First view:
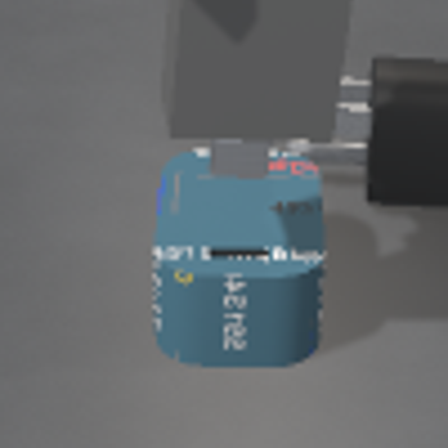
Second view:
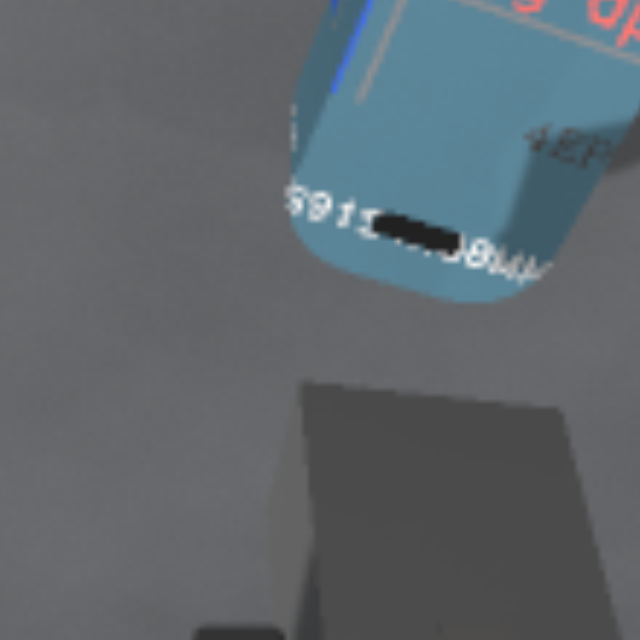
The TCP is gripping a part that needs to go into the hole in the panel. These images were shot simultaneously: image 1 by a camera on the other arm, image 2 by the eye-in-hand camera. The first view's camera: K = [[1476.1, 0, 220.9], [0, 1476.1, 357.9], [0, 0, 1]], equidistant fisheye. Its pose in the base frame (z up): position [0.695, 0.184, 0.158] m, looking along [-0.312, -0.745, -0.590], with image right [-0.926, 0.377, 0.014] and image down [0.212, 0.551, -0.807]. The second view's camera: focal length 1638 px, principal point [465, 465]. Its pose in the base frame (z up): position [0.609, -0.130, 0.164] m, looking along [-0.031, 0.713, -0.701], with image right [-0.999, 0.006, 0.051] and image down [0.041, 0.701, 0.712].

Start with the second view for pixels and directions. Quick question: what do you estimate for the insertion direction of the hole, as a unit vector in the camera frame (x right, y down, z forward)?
[-0.05, -0.71, 0.70]

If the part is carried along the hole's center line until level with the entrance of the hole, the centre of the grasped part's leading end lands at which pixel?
[396, 272]

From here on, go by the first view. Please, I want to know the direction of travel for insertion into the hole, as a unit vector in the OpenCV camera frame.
[-0.01, 0.81, 0.59]

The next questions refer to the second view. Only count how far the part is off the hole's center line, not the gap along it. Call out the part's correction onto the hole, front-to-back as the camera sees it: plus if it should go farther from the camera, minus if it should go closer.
-5 mm

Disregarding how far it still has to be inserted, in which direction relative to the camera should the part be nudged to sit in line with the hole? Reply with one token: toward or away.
toward

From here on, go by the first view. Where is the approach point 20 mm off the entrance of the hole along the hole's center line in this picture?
[240, 153]

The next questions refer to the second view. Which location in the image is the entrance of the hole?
[417, 233]

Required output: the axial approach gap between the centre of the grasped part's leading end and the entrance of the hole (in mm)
19

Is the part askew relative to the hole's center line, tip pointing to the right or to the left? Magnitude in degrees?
5° left

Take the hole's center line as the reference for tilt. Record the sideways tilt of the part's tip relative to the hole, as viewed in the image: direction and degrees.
Left, 5°

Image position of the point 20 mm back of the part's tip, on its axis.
[422, 528]

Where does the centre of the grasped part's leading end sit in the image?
[400, 388]

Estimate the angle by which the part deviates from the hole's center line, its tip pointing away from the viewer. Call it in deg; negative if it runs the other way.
0

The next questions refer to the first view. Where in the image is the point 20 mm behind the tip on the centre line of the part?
[250, 64]

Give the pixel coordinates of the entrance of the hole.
[237, 252]

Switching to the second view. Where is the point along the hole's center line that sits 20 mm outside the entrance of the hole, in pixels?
[423, 354]

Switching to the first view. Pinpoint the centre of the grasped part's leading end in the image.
[238, 174]

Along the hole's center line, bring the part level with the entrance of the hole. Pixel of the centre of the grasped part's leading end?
[236, 270]

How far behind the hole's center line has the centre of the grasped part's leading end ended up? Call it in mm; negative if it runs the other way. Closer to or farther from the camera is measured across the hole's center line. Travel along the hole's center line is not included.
-6

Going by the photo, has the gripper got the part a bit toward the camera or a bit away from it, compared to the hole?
A bit toward the camera, 6 mm.
